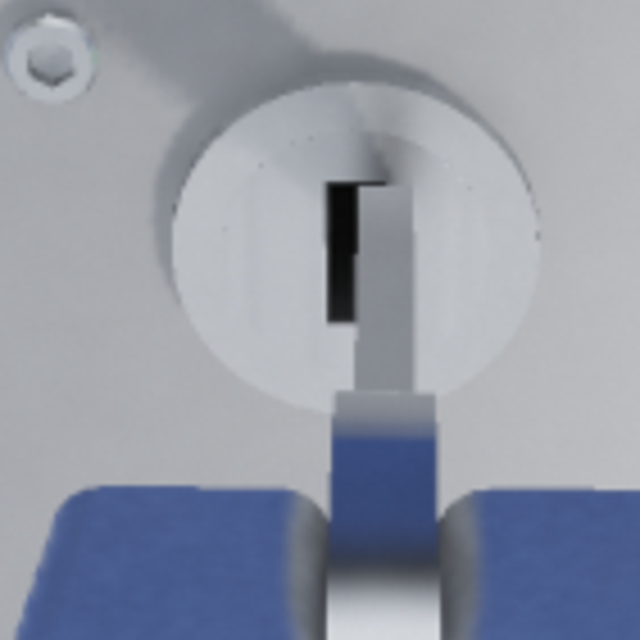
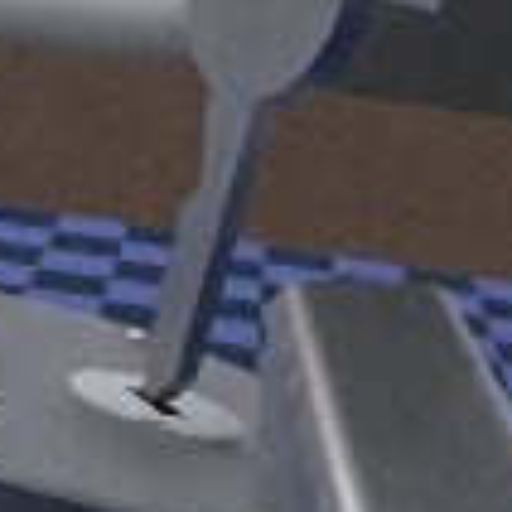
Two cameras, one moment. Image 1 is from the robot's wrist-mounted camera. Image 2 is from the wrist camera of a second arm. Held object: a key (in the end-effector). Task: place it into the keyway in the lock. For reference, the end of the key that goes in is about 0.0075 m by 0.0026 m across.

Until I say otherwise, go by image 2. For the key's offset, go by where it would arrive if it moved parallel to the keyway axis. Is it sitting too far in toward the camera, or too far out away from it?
Too far in toward the camera
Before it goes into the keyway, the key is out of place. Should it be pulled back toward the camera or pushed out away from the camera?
Pushed out
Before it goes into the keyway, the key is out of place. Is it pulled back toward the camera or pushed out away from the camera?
Pulled back
